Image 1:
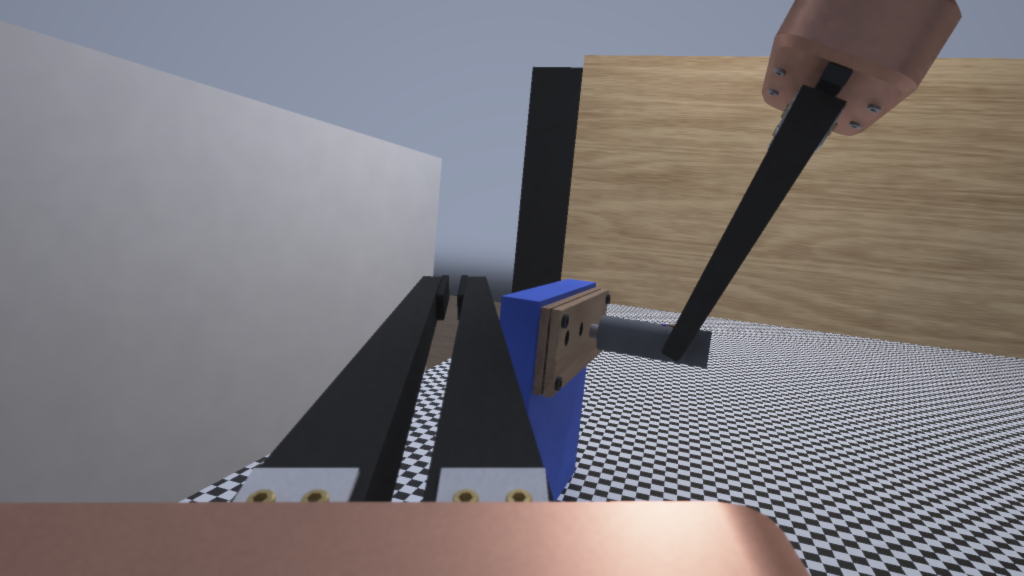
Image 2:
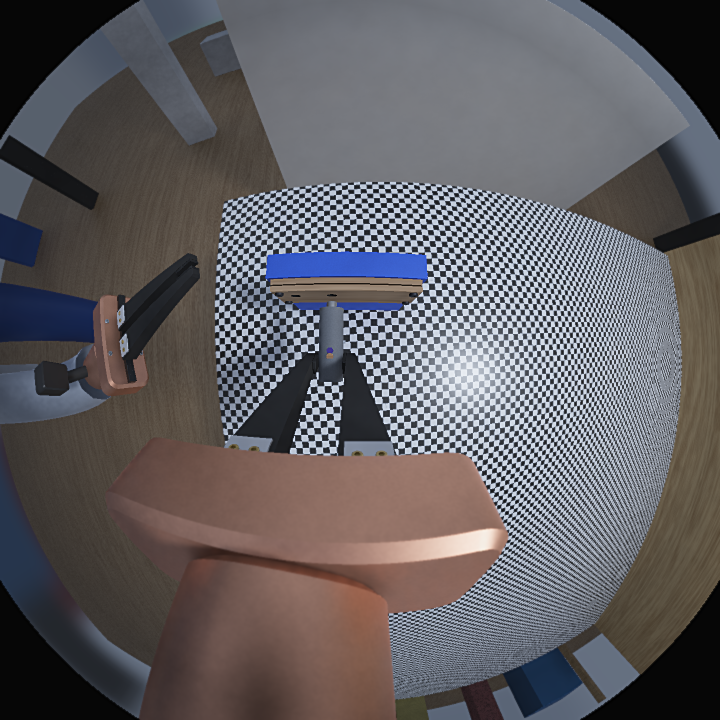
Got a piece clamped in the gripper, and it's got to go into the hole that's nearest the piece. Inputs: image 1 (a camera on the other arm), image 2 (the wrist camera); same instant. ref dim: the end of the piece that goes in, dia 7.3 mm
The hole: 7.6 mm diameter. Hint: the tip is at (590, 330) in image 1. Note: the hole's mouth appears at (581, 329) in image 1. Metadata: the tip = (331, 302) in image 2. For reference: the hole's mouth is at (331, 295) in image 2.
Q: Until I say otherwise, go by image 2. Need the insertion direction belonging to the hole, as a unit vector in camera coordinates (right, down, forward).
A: [0.01, -1.00, -0.01]

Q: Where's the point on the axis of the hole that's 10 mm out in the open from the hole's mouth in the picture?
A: (331, 308)

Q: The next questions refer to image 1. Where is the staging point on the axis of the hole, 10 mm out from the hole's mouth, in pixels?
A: (600, 332)

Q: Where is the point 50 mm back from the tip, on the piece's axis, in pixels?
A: (693, 347)

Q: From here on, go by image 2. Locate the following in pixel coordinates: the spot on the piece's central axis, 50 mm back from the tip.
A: (330, 370)

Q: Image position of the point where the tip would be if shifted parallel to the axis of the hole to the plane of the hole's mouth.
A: (331, 295)

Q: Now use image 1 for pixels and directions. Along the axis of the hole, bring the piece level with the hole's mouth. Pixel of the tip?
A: (581, 329)
